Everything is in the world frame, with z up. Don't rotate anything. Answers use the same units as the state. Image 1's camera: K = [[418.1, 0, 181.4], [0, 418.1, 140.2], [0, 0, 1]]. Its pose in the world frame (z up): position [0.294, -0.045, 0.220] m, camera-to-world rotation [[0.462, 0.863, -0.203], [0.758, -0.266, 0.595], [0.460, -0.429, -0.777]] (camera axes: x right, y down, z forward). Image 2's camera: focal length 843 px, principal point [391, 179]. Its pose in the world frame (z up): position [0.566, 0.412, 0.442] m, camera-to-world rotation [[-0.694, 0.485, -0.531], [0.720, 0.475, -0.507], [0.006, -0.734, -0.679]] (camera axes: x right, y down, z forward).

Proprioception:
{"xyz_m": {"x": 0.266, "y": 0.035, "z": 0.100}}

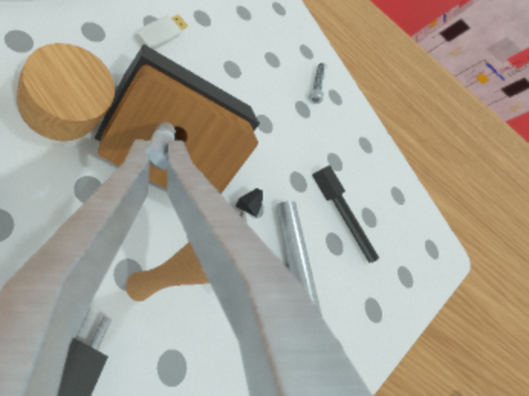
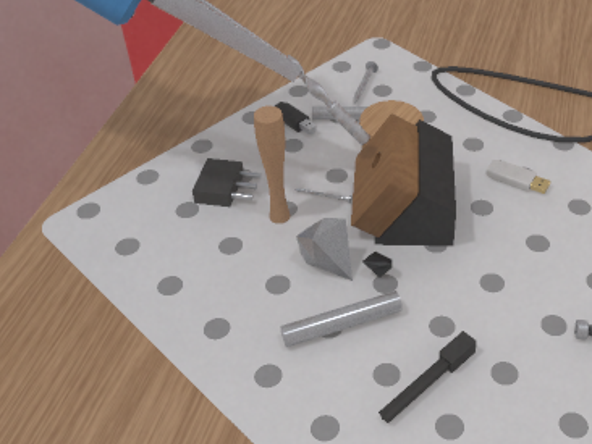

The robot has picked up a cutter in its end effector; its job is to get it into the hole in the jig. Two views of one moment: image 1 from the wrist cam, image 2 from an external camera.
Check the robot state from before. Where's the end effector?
{"x": 0.266, "y": 0.035, "z": 0.100}

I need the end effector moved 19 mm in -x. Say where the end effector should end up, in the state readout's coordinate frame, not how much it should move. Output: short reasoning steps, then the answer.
Now at {"x": 0.266, "y": 0.035, "z": 0.100}
Move by {"x": -0.019, "y": 0.000, "z": 0.000}
x: 0.266 - 0.019 = 0.247
y: 0.035 + 0.000 = 0.035
z: 0.100 + 0.000 = 0.100
Answer: {"x": 0.247, "y": 0.035, "z": 0.100}
